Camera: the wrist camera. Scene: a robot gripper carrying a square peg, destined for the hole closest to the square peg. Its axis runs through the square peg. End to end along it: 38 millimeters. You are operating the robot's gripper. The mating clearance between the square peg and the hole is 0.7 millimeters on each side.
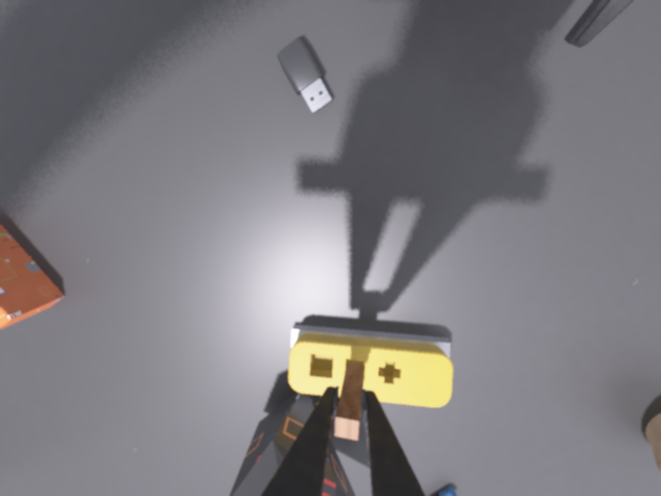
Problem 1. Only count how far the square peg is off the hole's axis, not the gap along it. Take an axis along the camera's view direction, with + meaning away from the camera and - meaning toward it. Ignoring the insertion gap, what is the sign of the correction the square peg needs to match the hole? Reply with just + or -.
+
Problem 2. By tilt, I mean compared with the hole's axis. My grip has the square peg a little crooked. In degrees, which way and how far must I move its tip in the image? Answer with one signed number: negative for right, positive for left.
6°
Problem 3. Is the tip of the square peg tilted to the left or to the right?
The tip is tilted to the right.
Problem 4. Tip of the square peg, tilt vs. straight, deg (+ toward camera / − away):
12°
